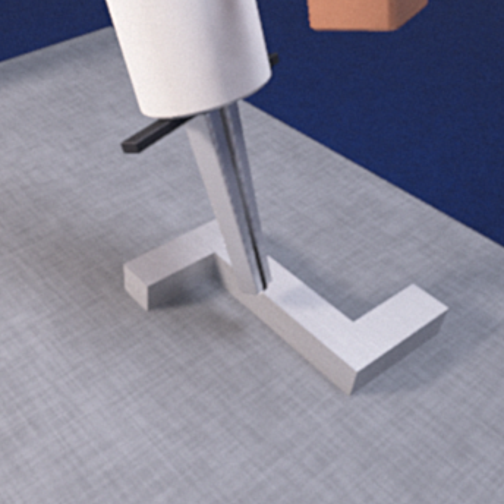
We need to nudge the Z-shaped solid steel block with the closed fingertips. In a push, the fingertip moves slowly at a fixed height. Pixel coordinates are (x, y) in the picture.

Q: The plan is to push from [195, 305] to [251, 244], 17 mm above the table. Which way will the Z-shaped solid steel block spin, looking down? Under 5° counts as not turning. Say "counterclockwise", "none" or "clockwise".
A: clockwise
